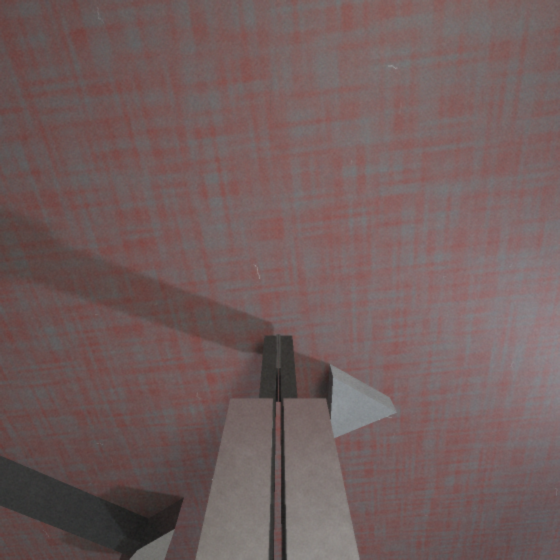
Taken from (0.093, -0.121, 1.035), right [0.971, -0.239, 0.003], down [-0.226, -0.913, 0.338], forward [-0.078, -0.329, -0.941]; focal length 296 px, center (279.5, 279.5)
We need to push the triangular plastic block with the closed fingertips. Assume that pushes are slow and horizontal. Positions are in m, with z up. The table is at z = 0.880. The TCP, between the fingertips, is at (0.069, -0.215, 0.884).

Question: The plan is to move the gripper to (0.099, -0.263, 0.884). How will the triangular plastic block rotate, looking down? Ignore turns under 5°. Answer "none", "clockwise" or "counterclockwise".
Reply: none

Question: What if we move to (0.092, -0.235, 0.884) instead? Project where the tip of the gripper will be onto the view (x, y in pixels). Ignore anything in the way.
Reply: (322, 369)

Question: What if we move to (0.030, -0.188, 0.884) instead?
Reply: (200, 324)

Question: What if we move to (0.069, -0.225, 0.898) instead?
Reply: (282, 377)
